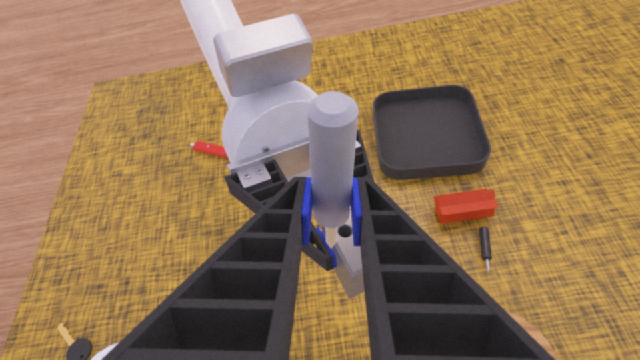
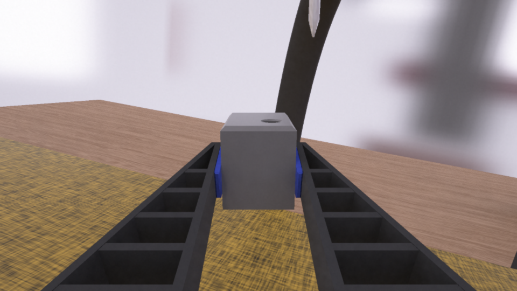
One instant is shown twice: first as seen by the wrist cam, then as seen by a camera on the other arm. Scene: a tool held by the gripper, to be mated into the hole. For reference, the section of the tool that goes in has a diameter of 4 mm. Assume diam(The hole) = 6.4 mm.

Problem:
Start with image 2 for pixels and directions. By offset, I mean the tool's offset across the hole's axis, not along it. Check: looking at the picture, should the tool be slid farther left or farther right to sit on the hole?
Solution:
Farther left
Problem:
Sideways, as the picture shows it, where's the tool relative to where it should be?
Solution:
Too far right
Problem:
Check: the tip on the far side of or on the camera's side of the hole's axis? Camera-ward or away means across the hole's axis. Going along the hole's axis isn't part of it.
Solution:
Far side
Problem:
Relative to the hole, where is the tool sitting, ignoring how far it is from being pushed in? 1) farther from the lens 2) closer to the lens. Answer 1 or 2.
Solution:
1
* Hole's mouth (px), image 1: (345, 230)
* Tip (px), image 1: (331, 247)
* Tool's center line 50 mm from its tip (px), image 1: (332, 159)
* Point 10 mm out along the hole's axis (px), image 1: (345, 219)
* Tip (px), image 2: (313, 37)
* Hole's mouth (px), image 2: (271, 120)
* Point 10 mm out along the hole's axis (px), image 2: (271, 91)
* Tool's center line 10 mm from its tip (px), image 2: (314, 8)
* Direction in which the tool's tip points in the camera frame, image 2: [0.00, 0.97, 0.25]
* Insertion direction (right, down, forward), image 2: [0.00, 0.97, 0.25]
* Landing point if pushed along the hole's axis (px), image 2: (310, 113)
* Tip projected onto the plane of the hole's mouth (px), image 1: (330, 278)
